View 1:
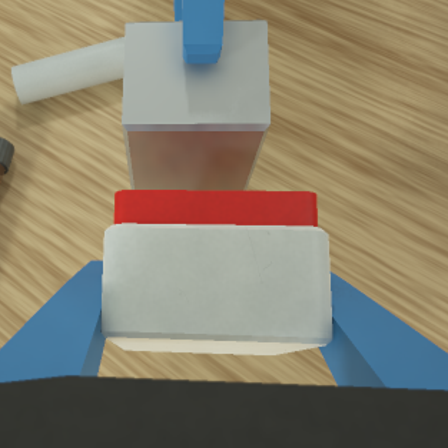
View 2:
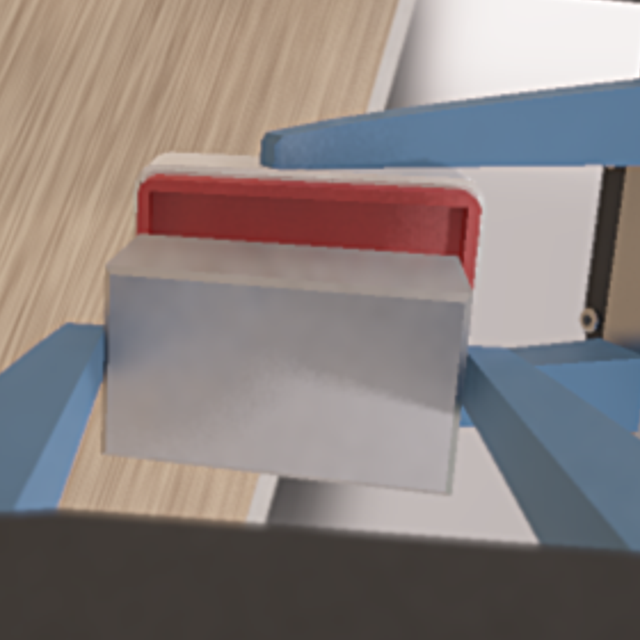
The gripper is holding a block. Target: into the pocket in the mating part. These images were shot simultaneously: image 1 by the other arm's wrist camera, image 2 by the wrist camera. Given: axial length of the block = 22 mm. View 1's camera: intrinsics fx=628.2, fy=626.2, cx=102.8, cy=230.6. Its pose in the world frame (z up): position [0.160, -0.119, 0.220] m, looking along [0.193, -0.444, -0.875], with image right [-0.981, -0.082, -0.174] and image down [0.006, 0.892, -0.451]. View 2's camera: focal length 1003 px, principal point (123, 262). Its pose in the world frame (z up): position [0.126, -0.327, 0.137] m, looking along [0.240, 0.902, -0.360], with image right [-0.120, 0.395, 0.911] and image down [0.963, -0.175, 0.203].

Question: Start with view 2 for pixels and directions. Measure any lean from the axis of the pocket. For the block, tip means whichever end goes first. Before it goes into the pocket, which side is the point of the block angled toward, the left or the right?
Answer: It's angled toward the right.
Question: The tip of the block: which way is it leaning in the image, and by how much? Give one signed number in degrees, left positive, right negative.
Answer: -3°
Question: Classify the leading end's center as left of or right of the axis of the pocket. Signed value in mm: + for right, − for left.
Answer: -1.5
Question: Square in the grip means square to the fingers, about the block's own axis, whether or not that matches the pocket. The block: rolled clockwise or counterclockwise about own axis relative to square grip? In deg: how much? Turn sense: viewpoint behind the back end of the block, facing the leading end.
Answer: 0°
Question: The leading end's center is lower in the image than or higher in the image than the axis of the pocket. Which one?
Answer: Lower
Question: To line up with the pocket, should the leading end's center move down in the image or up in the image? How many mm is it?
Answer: Up, 3.0 mm
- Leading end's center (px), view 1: (190, 175)
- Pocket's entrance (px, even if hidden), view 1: (205, 227)
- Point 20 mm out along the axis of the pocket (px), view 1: (205, 133)
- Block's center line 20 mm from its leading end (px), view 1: (190, 89)
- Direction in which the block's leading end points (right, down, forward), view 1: [-0.04, 0.96, -0.28]
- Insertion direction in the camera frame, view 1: [-0.04, 0.97, -0.22]
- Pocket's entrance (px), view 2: (299, 291)
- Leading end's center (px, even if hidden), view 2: (287, 330)
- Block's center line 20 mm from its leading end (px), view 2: (276, 375)
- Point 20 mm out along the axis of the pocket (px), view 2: (299, 328)
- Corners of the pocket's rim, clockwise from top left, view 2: (149, 190), (469, 207), (449, 393), (143, 369)
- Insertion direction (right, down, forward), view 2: [0.17, -0.22, 0.96]
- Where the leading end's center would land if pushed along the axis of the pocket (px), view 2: (288, 309)
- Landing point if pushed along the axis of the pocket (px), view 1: (189, 228)
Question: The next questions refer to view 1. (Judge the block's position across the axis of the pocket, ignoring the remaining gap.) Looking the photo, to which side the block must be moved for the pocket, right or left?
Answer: Right
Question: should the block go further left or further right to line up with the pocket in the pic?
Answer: further right
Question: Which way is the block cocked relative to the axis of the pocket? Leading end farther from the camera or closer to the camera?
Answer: Closer
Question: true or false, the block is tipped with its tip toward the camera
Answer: true
